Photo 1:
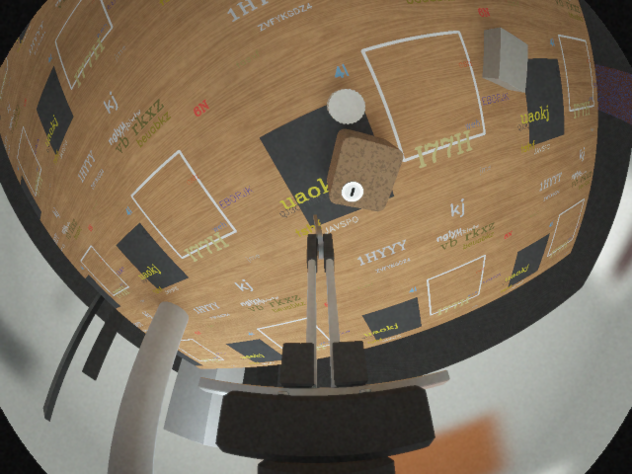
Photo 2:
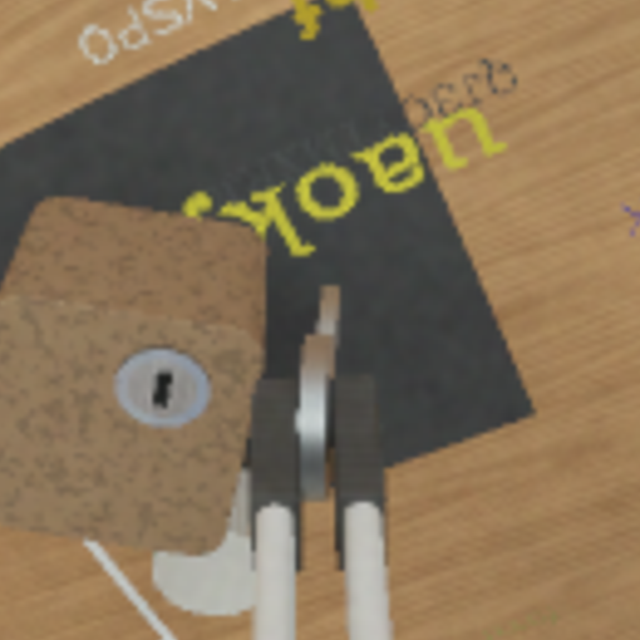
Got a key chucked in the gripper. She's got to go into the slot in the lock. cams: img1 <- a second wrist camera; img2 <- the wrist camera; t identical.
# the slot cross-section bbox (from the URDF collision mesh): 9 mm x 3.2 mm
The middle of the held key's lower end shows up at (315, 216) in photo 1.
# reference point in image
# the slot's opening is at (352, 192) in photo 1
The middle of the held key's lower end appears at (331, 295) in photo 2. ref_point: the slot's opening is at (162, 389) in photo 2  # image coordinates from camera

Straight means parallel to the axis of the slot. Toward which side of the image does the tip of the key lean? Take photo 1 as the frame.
Left
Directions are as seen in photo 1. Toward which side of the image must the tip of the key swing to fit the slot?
Right
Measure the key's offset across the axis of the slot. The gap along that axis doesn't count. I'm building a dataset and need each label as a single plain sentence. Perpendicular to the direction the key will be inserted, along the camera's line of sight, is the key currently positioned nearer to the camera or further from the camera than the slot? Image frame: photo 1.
It is positioned further from the camera.
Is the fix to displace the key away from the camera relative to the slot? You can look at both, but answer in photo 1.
No
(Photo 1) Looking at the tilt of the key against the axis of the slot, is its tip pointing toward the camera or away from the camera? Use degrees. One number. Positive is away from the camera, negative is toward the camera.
-2
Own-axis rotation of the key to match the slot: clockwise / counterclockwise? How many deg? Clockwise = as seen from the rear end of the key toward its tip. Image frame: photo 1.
Hard to tell from this view: somewhere between 37° clockwise and 9° clockwise. I'd look again from closer, or from another side.
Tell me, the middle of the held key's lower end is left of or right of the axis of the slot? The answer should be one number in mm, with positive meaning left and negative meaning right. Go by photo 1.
37.7
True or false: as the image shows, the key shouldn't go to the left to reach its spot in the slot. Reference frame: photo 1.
True
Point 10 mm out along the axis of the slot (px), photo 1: (354, 196)
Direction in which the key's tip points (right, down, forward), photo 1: [-0.10, -0.60, 0.79]
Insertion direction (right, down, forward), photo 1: [-0.01, -0.59, 0.81]
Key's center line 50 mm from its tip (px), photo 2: (312, 464)
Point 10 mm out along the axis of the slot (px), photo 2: (157, 419)
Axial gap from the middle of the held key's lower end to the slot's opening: 3.5 mm
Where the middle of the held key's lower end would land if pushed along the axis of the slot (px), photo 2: (330, 286)
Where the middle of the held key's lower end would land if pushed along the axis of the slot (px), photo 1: (315, 215)
